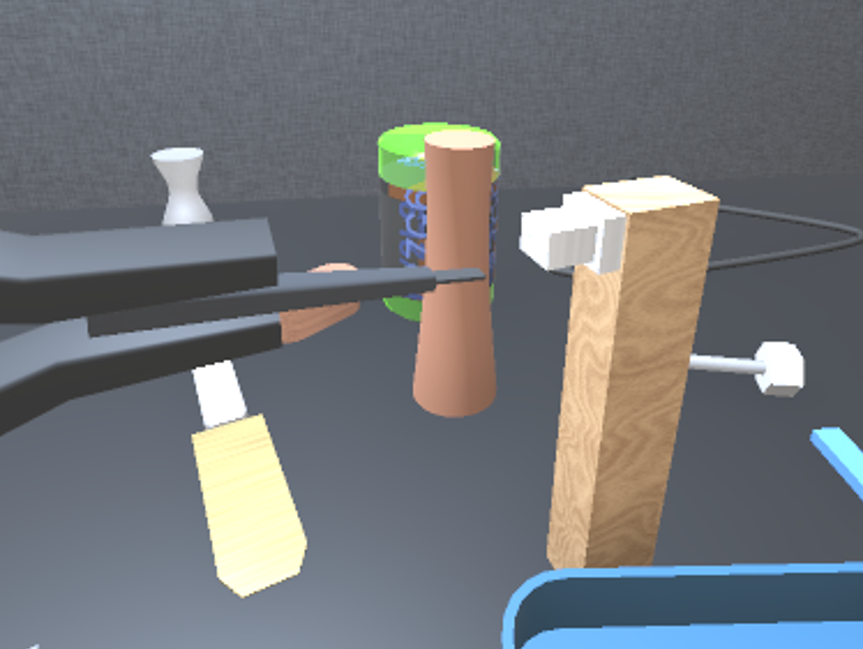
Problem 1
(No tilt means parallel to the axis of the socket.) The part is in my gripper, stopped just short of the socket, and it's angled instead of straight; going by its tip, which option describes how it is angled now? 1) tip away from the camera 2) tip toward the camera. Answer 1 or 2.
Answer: 1
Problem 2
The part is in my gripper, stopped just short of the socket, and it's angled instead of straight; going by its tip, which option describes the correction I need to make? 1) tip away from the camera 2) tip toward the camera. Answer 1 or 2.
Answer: 2
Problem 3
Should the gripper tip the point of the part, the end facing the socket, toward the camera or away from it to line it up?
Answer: Toward the camera
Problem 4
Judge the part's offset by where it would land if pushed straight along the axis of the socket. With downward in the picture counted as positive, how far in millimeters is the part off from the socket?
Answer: +4 mm
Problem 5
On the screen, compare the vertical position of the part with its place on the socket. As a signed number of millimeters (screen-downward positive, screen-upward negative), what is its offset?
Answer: +4 mm
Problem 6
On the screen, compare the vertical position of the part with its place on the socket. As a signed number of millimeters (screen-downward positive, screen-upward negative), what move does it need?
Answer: -4 mm
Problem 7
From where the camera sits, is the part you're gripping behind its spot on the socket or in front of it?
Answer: In front
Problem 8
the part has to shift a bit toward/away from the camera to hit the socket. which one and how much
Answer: away, 4 mm
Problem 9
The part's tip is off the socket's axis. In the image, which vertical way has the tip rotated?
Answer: Down
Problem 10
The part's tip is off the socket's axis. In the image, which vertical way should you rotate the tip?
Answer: Up
